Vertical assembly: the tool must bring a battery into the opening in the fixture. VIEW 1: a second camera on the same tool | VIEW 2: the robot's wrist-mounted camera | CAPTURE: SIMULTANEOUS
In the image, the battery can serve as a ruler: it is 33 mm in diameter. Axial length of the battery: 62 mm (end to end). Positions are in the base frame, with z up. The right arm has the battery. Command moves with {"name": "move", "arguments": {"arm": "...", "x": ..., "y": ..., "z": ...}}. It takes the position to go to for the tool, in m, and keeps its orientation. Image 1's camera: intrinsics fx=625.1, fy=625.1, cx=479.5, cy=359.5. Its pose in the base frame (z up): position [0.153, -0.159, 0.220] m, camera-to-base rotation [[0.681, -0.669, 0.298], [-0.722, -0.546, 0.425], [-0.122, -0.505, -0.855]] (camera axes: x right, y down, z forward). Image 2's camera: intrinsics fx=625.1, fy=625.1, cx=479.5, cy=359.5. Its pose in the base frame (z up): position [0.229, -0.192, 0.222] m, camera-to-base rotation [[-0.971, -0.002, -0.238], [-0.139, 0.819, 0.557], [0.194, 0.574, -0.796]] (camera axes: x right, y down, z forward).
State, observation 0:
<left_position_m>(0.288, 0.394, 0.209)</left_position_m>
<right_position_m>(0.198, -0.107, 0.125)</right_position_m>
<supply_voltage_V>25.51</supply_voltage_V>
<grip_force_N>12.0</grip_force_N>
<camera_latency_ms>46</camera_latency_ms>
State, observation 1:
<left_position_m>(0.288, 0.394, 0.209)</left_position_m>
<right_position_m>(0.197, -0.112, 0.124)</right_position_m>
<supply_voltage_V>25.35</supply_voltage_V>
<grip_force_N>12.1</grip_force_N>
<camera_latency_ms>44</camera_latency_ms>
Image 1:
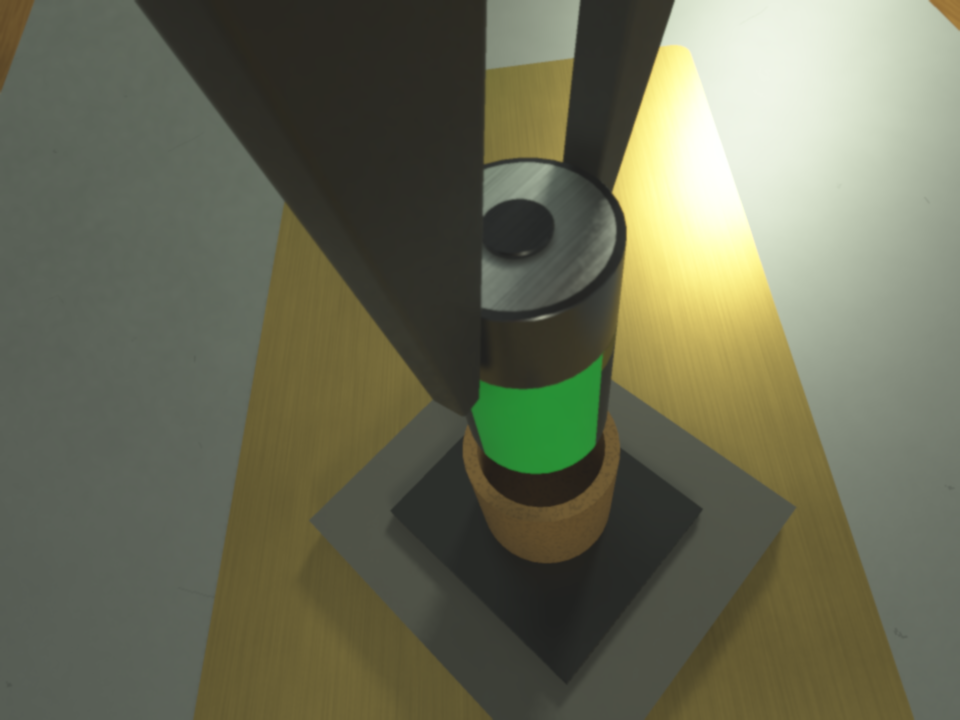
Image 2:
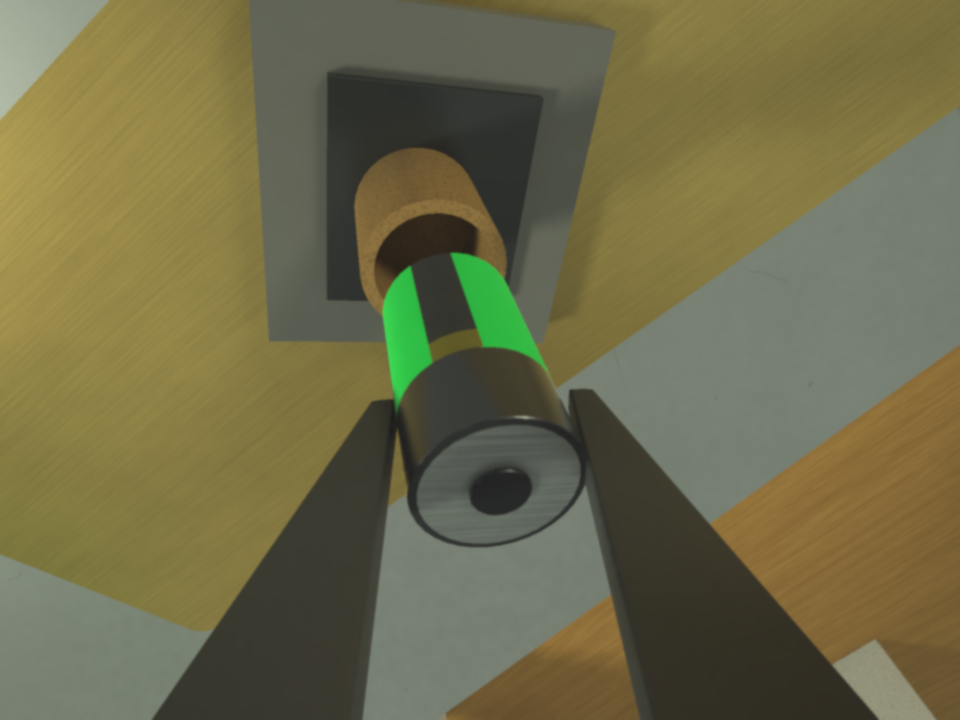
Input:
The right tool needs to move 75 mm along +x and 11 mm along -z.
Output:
{"name": "move", "arguments": {"arm": "right", "x": 0.272, "y": -0.112, "z": 0.113}}
